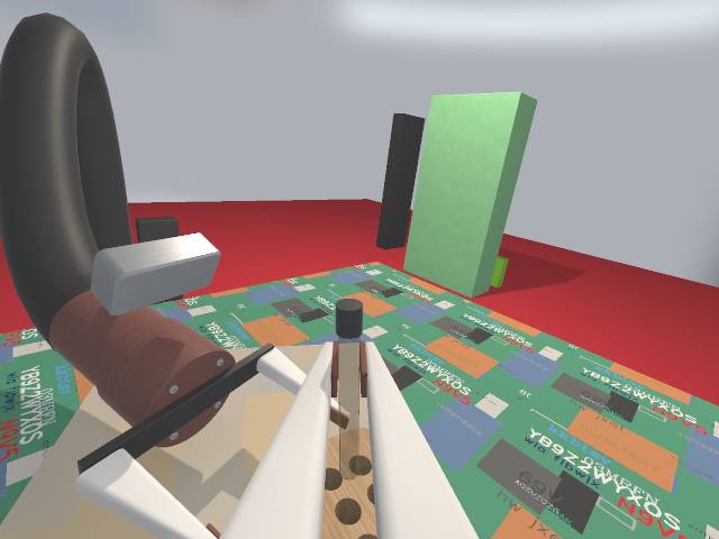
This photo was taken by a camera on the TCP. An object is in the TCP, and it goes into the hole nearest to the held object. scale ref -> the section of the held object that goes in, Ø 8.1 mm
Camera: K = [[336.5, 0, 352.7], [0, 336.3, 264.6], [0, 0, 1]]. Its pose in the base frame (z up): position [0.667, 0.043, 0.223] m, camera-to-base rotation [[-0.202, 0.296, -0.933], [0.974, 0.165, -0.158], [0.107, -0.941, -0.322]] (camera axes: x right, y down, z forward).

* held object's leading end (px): [348, 472]
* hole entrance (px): [348, 511]
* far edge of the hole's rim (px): [349, 498]
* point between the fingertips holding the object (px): [349, 351]
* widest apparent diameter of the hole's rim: 28 px
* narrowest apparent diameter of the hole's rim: 26 px
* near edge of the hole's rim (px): [346, 524]
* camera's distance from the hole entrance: 18.2 cm
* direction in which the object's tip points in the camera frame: [0.00, 0.94, 0.33]
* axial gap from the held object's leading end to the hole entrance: 1.84 cm
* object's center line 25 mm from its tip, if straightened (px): [355, 426]
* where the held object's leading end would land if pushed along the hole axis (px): [344, 502]
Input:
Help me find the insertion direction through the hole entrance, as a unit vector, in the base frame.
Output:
[0.00, 0.00, -1.00]
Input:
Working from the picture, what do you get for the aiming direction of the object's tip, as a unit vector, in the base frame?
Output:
[-0.03, 0.10, -0.99]
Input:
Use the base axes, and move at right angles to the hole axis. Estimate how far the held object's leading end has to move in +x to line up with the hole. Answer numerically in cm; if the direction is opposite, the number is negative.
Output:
0.31
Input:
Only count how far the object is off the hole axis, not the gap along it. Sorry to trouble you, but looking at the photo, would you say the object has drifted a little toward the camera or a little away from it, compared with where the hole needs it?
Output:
away
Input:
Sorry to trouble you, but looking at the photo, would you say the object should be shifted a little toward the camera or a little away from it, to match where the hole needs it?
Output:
toward
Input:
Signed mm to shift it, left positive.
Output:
-2.0 mm
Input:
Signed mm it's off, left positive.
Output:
2.0 mm
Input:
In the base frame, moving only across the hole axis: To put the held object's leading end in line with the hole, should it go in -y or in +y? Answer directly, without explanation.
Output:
+y
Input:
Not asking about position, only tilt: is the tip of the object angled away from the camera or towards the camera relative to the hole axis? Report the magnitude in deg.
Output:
1.3° away
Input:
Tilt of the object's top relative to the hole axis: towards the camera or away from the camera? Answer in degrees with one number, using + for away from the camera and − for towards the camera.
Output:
-1.3
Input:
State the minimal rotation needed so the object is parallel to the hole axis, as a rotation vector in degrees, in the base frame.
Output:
[-6, -2, 0]
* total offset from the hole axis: 0.39 cm
